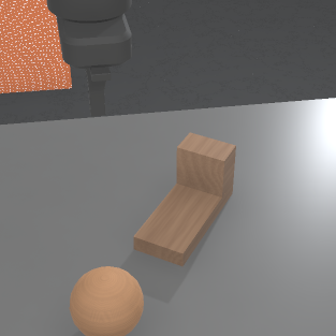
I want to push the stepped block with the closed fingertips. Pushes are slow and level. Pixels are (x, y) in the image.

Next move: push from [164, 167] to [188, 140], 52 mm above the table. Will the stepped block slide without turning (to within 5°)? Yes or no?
No
